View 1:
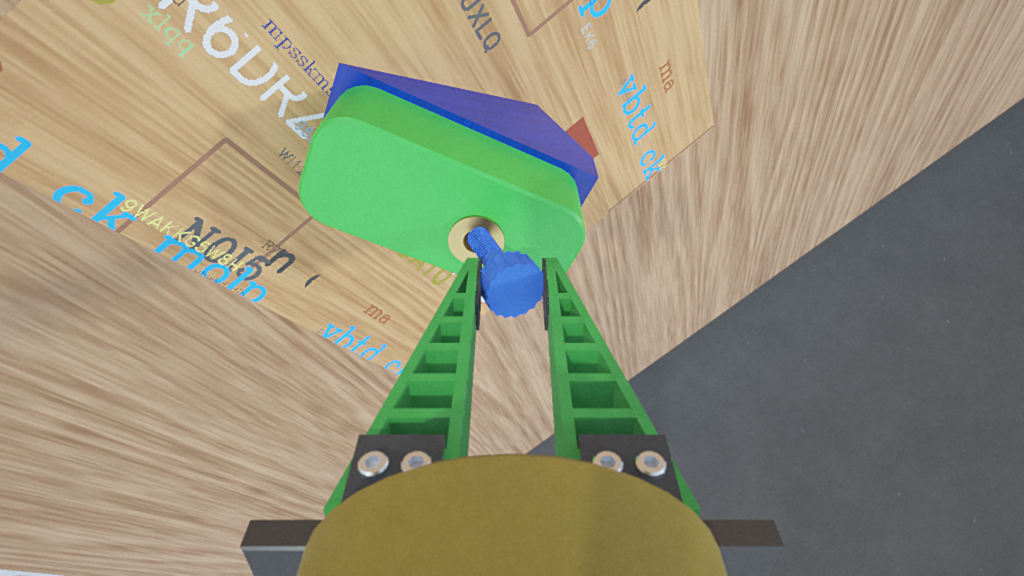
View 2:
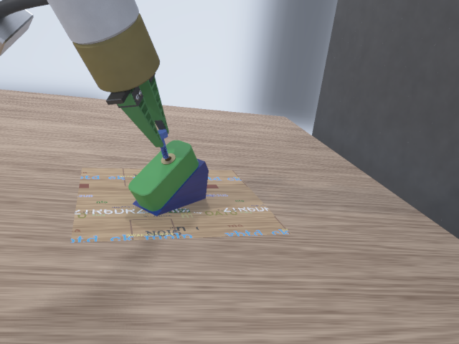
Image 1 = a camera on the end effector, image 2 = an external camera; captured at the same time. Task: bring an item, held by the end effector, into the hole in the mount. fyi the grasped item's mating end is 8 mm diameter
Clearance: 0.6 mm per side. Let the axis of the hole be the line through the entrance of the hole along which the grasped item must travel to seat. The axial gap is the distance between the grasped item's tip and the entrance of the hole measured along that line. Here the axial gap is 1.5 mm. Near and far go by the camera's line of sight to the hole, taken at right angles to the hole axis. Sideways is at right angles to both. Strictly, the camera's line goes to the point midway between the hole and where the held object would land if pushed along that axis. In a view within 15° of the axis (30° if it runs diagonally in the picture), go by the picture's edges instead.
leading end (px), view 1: (478, 236)
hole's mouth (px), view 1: (476, 241)
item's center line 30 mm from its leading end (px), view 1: (510, 282)
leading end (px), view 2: (166, 157)
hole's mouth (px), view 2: (168, 158)
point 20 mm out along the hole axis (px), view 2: (162, 147)
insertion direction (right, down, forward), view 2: [0.24, 0.67, 0.70]
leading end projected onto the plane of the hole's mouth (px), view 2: (166, 158)
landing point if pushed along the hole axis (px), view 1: (478, 234)

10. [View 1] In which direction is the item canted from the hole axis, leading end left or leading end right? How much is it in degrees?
left, 21.2°

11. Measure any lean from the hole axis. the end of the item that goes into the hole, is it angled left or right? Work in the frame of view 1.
left

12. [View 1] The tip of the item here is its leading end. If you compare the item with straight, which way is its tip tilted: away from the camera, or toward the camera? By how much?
Away from the camera, 3.7 degrees

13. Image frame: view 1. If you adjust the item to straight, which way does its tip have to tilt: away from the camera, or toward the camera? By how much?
Toward the camera, 3.7 degrees

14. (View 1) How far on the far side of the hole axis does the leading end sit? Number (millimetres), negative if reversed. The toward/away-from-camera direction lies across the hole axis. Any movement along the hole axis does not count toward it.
-3

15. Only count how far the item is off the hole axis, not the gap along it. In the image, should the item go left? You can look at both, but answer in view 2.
No

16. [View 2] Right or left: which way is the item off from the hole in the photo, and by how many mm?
Left, 2 mm
